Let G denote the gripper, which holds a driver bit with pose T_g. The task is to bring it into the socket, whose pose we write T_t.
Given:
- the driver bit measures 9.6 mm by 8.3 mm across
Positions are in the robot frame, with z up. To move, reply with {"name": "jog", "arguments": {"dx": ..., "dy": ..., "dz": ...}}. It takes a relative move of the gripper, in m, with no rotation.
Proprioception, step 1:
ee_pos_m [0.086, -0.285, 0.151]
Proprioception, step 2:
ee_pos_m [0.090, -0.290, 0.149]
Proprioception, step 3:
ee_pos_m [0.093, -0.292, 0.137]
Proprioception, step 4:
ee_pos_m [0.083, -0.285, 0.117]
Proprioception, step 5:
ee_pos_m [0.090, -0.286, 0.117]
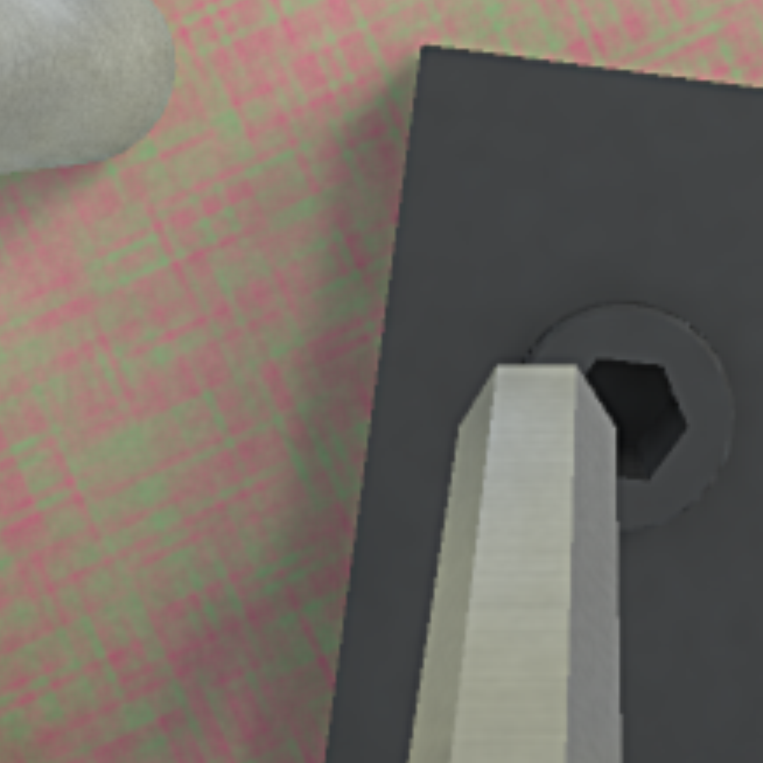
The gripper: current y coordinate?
-0.286
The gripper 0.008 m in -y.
{"name": "jog", "arguments": {"dx": 0.000, "dy": -0.008, "dz": 0.000}}
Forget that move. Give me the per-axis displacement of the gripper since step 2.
[0.000, 0.004, -0.032]
